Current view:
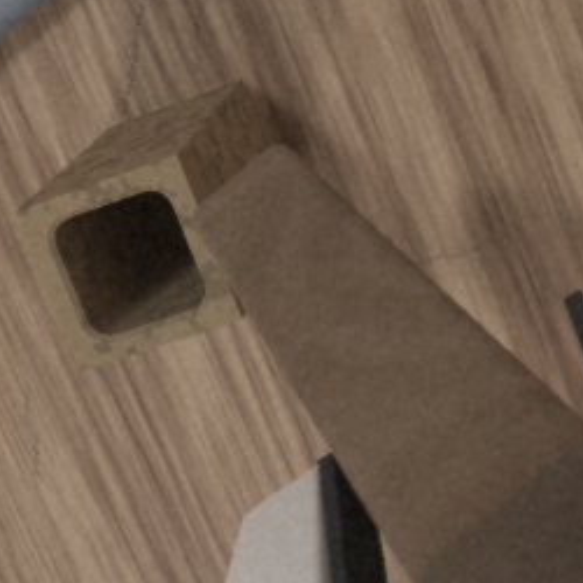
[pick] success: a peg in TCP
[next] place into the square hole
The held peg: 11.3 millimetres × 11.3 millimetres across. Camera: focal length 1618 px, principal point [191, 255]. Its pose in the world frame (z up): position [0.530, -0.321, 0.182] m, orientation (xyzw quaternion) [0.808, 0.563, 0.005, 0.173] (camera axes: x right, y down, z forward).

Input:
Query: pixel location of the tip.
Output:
[271, 223]
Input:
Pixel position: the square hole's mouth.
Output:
[128, 265]
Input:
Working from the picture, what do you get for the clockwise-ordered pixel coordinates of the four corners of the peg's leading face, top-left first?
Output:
[184, 216], [282, 136], [356, 229], [261, 307]
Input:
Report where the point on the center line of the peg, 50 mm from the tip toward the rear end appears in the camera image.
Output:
[421, 407]
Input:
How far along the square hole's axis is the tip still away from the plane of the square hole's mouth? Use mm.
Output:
2 mm
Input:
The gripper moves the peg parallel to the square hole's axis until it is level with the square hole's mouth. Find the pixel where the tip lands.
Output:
[275, 216]
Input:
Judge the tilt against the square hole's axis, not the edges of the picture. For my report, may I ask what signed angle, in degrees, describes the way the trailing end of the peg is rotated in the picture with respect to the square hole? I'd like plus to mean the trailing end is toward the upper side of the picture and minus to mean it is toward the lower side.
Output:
+2°
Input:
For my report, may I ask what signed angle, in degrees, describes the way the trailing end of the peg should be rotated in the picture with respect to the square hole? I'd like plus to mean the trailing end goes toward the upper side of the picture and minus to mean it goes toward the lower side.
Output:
-2°
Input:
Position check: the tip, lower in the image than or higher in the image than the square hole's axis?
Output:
higher
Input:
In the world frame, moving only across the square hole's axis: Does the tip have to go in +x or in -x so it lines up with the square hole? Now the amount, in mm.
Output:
0 mm
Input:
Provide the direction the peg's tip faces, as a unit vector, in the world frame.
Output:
[-0.08, -0.31, -0.95]
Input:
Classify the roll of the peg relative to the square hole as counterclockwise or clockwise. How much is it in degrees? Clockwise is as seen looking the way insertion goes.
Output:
counterclockwise, 17°
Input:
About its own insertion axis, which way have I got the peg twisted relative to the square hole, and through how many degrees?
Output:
Counterclockwise, through 17 degrees.
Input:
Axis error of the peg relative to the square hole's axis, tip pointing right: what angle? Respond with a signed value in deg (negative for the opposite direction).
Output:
-19
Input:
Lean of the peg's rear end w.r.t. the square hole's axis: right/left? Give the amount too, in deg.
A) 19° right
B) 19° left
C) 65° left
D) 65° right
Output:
A
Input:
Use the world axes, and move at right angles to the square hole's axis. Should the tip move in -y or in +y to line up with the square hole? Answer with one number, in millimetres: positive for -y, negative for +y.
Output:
15
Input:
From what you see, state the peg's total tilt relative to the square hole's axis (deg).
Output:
19°
